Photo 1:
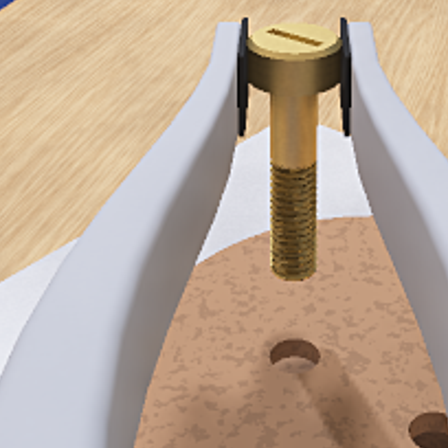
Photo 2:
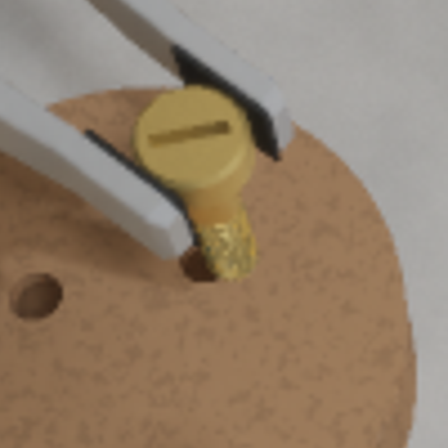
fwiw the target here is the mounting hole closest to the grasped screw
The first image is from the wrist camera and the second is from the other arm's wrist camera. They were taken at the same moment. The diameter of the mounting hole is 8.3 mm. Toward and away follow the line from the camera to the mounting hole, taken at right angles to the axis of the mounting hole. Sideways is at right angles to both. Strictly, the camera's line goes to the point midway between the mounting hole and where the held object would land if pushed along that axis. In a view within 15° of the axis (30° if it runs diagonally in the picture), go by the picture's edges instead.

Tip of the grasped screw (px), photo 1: [293, 269]
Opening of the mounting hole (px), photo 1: [294, 355]
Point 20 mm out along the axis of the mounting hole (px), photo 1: [294, 246]
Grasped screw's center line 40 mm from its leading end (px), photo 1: [294, 43]
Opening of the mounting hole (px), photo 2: [206, 259]
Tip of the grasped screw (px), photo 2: [233, 257]
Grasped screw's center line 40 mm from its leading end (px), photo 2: [190, 137]
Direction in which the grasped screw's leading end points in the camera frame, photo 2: [-0.06, 0.40, 0.91]
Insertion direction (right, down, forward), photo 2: [-0.03, 0.42, 0.91]
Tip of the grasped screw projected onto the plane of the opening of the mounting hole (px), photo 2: [243, 286]
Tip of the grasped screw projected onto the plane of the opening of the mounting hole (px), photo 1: [293, 324]
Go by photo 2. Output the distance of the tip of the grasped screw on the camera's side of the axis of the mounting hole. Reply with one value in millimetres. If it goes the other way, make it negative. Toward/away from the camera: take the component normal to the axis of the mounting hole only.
7
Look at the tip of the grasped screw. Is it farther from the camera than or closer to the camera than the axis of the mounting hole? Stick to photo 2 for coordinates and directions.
Closer
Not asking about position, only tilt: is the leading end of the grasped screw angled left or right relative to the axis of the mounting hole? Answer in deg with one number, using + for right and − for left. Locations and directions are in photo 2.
-1
